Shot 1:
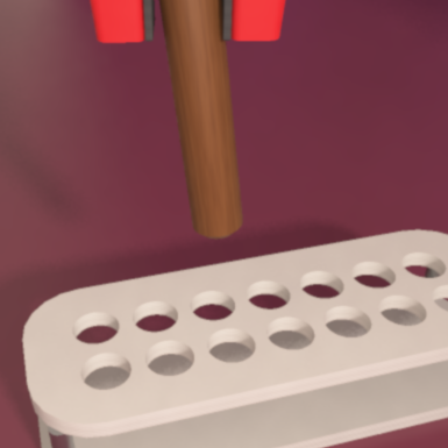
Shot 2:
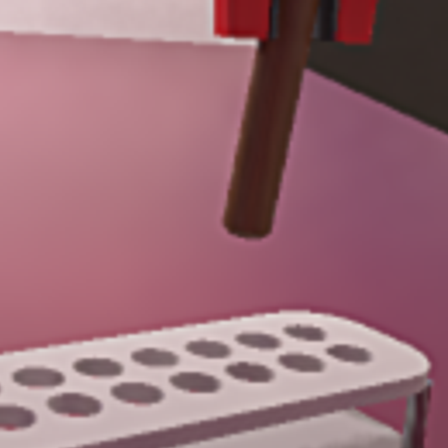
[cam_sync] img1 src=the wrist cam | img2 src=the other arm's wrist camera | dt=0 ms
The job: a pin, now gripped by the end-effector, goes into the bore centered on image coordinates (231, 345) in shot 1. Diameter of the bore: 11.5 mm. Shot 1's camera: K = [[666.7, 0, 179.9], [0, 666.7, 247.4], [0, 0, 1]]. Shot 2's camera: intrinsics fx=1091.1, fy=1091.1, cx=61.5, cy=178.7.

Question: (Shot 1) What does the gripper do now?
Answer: Swing the pin's tail end 6 degrees to the right, pivoting on its lower end. Move the pin 3.5 mm to the right and 6.3 mm nearer to the camera. Then guide it straight in.
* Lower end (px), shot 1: (218, 228)
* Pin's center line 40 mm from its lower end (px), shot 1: (196, 51)
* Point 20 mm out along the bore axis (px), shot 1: (233, 279)
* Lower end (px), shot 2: (244, 235)
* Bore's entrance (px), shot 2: (209, 349)
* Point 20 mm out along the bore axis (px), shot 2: (216, 266)
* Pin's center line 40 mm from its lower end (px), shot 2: (281, 55)
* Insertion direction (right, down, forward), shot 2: [-0.06, 0.98, 0.21]
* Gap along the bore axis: 29.0 mm
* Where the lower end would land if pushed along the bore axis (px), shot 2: (232, 359)
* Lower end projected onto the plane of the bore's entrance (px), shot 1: (217, 326)
